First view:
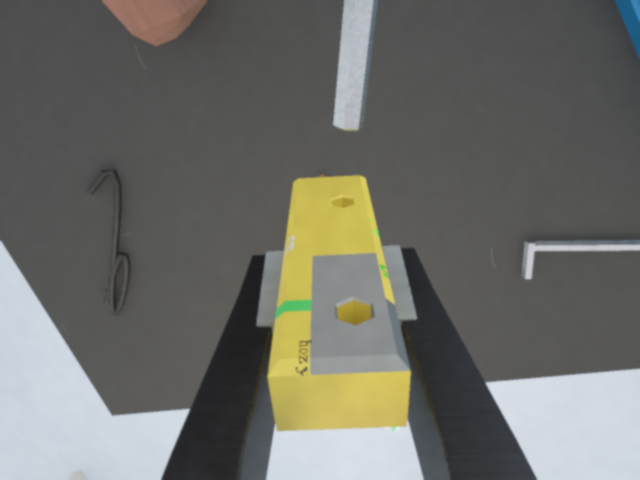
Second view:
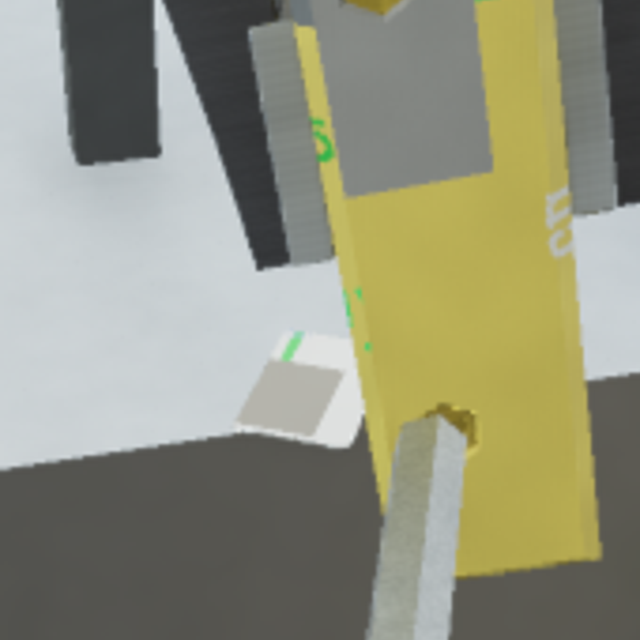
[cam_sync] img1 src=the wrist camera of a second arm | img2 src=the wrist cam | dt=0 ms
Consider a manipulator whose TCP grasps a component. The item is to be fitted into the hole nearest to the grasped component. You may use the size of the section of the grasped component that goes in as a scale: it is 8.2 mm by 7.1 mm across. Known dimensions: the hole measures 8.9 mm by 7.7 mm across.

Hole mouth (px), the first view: x=342, y=201
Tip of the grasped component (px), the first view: x=347, y=127
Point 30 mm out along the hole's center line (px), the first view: x=339, y=112
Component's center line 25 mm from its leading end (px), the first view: x=358, y=25
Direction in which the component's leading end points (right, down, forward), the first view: [-0.07, 0.87, 0.48]
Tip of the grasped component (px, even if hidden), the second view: x=430, y=443
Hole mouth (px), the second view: x=446, y=436
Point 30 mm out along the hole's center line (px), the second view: x=463, y=570
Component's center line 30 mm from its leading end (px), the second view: x=409, y=619
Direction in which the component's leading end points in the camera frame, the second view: [0.14, -0.66, 0.74]
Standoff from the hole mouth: 0.0305 m
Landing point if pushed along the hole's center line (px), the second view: x=415, y=314
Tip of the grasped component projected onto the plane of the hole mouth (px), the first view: x=350, y=225

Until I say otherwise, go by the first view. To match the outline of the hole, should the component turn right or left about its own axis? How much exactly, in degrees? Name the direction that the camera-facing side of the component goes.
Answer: Right, 22°

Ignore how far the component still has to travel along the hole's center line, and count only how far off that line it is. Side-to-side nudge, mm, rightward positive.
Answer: -2.2 mm

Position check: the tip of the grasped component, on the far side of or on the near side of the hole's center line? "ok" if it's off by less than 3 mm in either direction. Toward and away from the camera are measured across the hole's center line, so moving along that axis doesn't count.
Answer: Near side

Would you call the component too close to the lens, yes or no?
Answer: Yes
